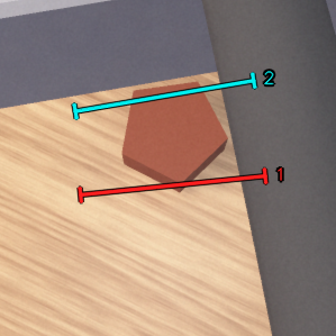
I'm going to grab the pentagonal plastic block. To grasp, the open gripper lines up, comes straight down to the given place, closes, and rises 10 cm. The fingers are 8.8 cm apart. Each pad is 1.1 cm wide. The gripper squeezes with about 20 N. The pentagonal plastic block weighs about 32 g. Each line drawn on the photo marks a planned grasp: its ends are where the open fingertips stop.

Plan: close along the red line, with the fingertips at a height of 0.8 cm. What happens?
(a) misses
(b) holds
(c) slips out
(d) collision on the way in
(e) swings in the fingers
c
